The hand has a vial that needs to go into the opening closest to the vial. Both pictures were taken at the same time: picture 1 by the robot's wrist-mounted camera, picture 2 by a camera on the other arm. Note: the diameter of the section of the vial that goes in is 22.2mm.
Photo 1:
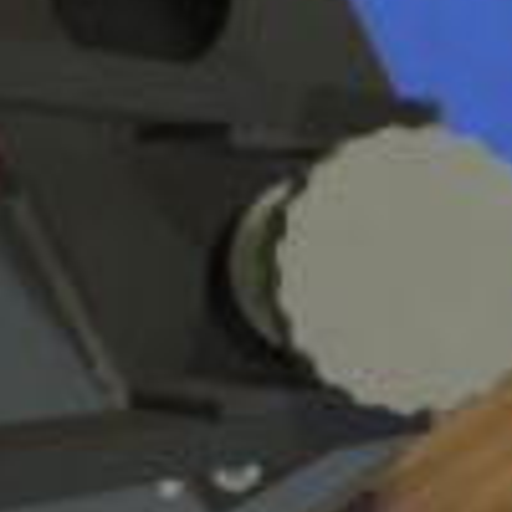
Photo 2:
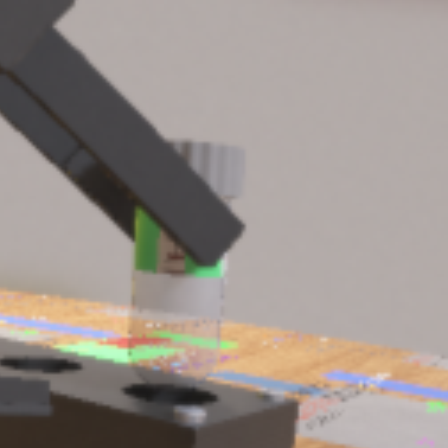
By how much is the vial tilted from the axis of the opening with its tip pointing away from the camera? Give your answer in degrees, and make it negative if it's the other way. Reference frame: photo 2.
1
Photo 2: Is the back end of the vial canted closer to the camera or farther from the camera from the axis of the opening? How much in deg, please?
Closer, 1 deg
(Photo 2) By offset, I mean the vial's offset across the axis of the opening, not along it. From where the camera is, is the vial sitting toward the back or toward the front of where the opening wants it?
back
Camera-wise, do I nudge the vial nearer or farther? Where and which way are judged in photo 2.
nearer
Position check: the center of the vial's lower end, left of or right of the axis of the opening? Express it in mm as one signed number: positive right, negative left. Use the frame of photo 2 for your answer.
-0.1
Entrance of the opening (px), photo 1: (293,280)
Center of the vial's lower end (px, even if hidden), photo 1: (302,263)
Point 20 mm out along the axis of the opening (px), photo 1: (327,281)
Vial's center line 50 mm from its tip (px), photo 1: (395,267)
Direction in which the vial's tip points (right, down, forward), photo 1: [-0.32, 0.03, 0.95]
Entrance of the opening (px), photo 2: (170,393)
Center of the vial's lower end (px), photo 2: (170,390)
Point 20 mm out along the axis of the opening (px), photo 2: (177,311)
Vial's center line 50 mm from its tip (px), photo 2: (185,185)
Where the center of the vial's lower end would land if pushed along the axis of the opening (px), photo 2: (170,391)
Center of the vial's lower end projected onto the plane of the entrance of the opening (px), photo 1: (301,263)
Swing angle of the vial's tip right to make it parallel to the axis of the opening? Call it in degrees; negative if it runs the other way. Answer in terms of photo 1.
-1
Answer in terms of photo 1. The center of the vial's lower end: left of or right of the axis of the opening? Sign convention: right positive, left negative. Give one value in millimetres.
1.1
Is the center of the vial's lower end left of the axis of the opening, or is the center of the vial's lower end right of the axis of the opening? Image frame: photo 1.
Right
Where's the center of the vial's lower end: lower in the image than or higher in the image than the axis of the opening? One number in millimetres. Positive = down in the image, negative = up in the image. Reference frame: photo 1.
-2.3
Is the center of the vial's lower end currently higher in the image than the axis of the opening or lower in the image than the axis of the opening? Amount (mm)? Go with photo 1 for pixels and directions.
Higher, 2.3 mm
